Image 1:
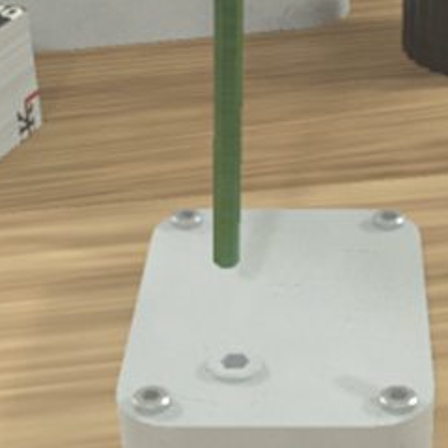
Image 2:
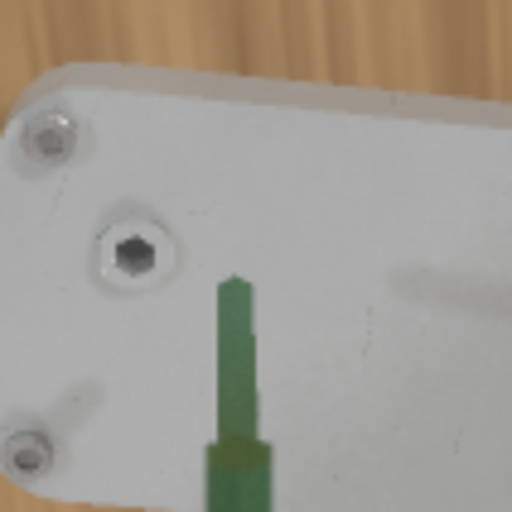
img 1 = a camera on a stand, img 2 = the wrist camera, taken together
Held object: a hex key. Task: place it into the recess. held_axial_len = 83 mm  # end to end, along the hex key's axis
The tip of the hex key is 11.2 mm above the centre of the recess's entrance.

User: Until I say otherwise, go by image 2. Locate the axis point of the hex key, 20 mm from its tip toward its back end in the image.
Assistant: (236, 389)
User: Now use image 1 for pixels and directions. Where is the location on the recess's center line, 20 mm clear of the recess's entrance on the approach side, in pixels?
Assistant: (228, 243)
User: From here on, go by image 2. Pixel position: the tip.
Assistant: (234, 293)
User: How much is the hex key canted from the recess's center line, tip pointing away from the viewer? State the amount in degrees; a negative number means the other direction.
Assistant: -3.2
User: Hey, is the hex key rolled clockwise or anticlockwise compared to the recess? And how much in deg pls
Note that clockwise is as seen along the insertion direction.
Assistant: Unclear from this view: somewhere between 14.0° clockwise and 15.0° anticlockwise. A closer look or another angle would help.
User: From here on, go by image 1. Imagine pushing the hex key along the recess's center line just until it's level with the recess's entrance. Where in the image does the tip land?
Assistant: (229, 326)
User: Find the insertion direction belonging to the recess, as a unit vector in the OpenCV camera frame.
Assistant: [-0.03, 0.83, 0.56]
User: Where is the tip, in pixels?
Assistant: (226, 263)
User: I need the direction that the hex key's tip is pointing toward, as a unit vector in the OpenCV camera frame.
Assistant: [-0.09, 0.83, 0.55]
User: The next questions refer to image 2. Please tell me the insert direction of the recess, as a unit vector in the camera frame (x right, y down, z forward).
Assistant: [-0.01, -0.42, 0.91]
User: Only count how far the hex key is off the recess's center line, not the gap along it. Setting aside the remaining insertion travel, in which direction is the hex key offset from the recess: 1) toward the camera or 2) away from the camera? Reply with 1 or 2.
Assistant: 1
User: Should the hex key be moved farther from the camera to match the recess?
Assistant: Yes
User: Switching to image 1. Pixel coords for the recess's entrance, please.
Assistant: (234, 361)
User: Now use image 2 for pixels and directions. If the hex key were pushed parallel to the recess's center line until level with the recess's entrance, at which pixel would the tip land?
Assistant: (233, 253)
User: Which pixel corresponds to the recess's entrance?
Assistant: (134, 256)
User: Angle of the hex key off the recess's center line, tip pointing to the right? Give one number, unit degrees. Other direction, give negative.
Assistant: -0.1
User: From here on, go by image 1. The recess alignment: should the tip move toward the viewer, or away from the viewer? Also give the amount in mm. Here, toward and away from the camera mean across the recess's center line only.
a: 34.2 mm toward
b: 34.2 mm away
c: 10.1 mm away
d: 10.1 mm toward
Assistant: d
